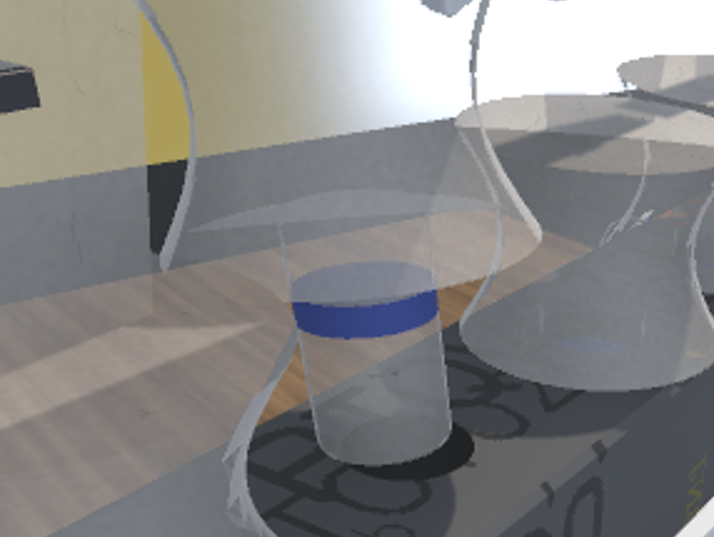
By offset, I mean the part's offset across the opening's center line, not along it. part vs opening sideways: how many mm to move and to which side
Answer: 2.2 mm, right

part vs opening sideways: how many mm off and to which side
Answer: 2.2 mm, left

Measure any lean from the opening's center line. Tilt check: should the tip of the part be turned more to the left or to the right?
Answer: left

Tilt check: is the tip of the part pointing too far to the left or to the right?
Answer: right

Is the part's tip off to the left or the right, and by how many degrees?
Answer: The right, 4.3°

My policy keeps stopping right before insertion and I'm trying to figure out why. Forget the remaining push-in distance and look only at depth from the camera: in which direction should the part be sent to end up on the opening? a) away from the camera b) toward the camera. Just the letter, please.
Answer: a

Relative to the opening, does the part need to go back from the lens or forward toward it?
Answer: Back from the lens, 1.5 mm.

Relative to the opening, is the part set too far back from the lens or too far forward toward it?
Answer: Too far forward toward the lens, 1.5 mm.

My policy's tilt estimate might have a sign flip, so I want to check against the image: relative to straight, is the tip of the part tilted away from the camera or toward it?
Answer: The tip is tilted toward the camera.
